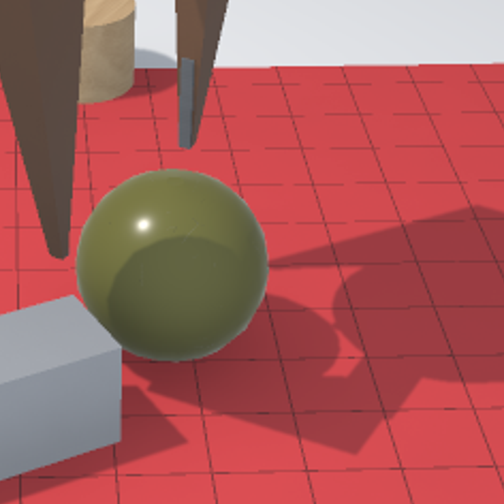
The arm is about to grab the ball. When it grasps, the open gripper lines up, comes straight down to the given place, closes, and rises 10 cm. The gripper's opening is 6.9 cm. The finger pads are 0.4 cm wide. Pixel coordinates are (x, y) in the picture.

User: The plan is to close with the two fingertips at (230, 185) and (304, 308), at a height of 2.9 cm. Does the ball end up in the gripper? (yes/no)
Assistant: no
